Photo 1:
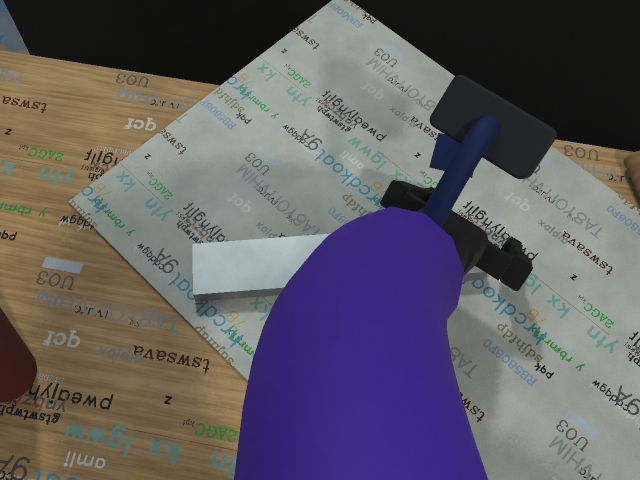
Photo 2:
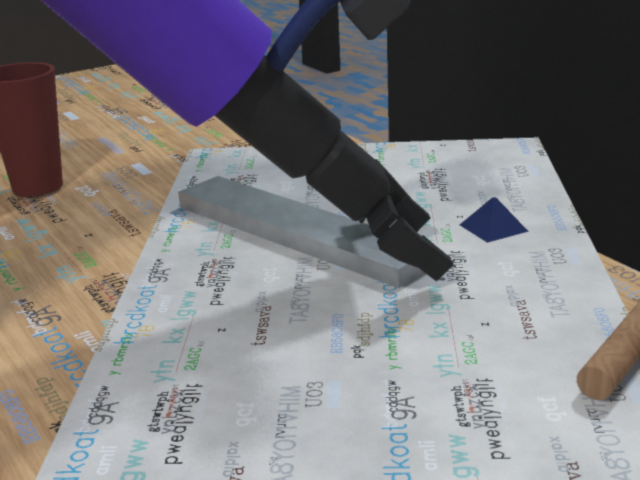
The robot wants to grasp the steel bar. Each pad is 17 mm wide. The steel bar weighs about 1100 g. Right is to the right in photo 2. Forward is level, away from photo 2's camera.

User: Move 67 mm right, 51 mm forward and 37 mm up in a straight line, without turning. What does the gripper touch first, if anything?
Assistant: Nothing
